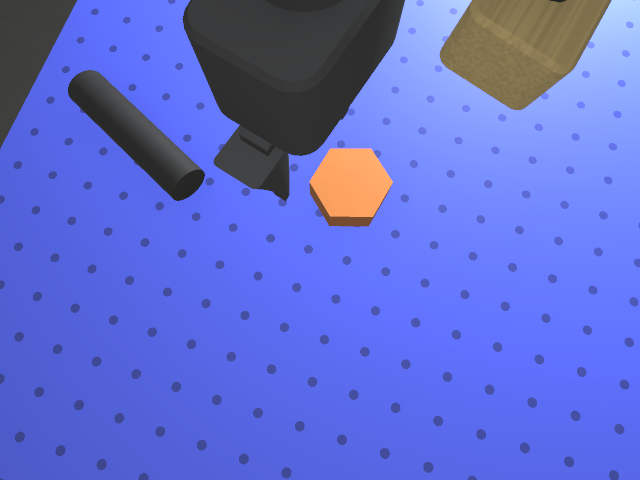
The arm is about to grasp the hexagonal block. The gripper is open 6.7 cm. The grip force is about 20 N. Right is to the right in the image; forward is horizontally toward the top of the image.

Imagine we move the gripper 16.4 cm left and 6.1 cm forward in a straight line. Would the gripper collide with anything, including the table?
No.
